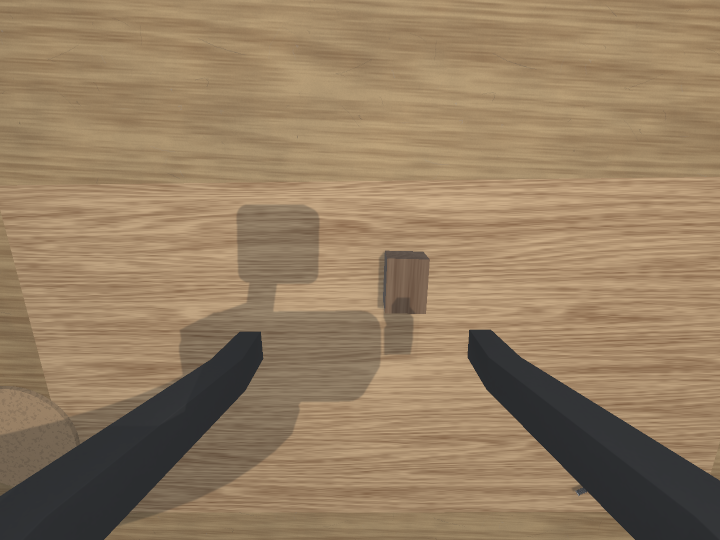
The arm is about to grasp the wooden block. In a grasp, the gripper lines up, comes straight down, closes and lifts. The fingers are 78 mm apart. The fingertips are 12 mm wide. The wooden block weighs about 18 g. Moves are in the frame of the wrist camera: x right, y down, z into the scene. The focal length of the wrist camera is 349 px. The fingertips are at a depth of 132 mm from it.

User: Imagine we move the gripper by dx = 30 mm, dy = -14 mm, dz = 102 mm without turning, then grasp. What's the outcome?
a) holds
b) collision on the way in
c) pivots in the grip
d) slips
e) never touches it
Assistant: e

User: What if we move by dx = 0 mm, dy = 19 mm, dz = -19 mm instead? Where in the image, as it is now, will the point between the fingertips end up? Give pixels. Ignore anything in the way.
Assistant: [365, 414]

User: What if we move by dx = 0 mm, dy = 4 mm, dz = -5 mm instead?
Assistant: [365, 358]
